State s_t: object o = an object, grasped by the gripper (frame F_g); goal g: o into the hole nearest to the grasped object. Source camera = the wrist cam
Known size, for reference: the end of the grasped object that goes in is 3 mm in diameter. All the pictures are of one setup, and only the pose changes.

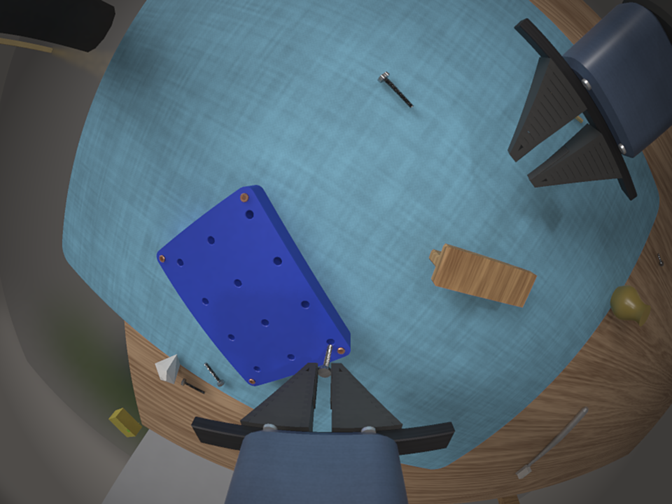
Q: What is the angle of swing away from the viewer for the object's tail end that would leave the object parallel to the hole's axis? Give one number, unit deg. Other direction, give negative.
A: -1.5
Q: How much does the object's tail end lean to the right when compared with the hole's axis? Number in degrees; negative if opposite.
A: -3.1
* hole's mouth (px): (330, 342)
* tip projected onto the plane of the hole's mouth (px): (330, 346)
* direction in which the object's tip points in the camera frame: [0.11, -0.31, 0.94]

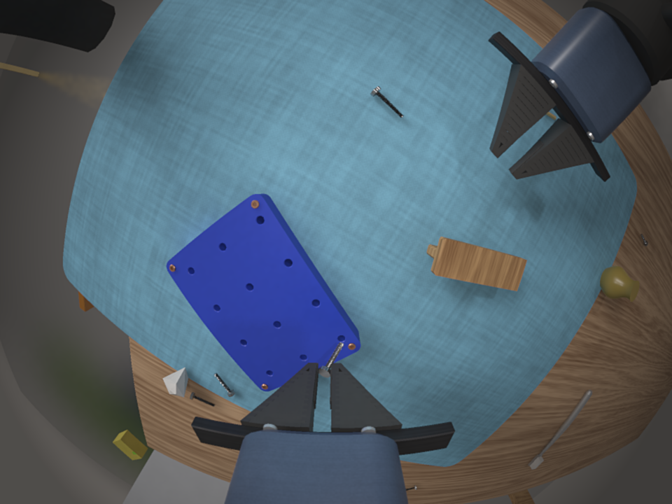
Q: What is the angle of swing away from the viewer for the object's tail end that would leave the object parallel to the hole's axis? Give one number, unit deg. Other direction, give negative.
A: -14.4
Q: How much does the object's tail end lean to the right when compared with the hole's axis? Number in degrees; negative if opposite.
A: -24.5
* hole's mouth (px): (341, 338)
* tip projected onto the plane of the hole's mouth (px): (341, 336)
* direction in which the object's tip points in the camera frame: [0.41, -0.43, 0.81]

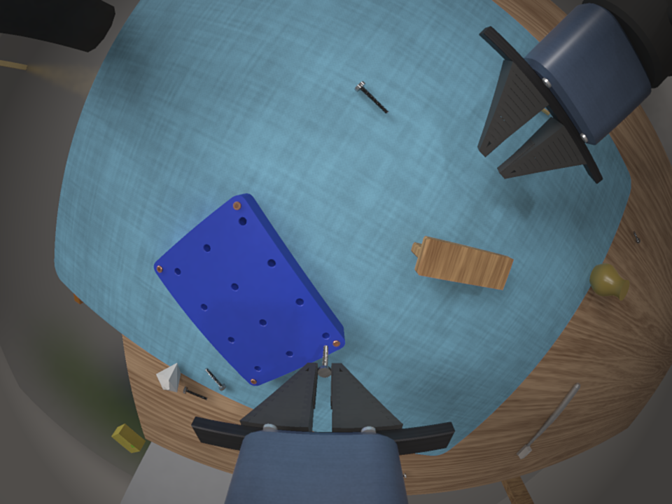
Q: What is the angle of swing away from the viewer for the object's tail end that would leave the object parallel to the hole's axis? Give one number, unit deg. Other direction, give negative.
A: 0.6
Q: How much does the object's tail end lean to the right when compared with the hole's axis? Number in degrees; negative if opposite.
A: -1.5
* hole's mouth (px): (326, 336)
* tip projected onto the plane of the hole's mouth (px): (326, 337)
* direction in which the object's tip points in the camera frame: [0.00, -0.27, 0.96]

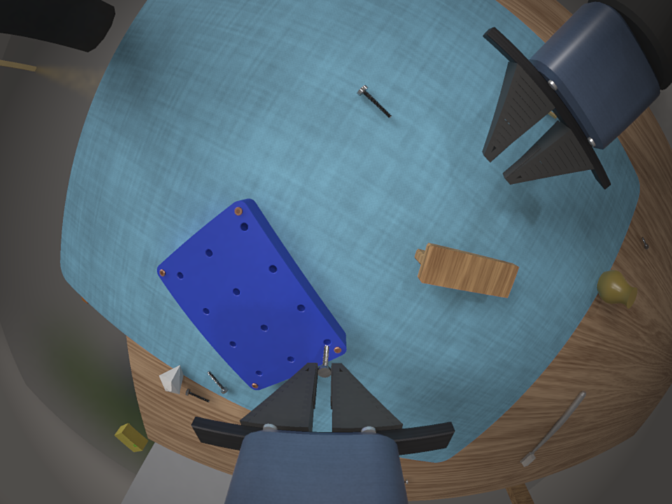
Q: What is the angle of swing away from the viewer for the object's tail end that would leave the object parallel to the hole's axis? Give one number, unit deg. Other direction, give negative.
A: -0.1
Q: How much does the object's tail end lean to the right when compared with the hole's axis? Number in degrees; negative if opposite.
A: -0.7
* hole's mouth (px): (327, 342)
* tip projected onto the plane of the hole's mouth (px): (327, 340)
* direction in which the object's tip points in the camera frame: [0.02, -0.27, 0.96]

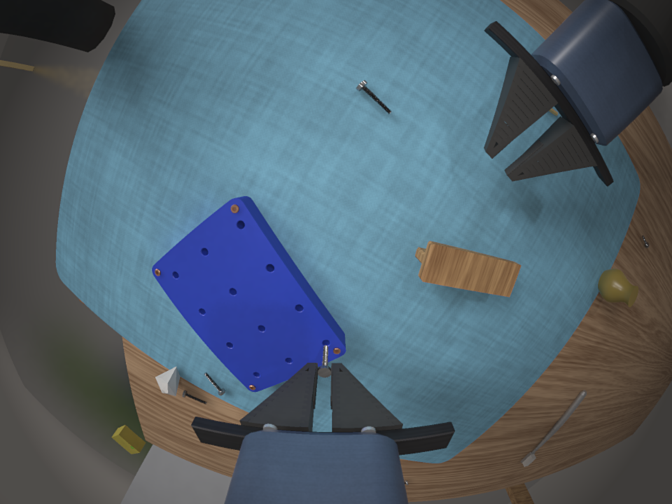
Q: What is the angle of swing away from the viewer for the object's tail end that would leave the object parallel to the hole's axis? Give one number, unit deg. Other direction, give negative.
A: 0.0
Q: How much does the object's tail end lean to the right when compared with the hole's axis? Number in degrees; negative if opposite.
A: 0.0
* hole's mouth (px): (326, 343)
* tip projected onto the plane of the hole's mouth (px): (326, 343)
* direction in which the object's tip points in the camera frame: [0.00, -0.27, 0.96]

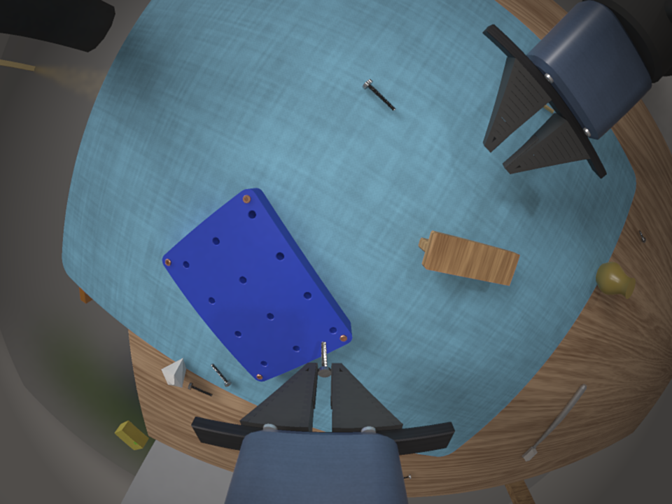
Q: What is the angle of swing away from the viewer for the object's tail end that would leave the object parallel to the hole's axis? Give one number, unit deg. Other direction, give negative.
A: -8.8
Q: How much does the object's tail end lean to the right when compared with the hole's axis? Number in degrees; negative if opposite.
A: 3.8
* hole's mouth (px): (333, 330)
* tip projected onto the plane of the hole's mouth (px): (324, 332)
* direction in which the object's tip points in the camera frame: [-0.06, -0.42, 0.91]
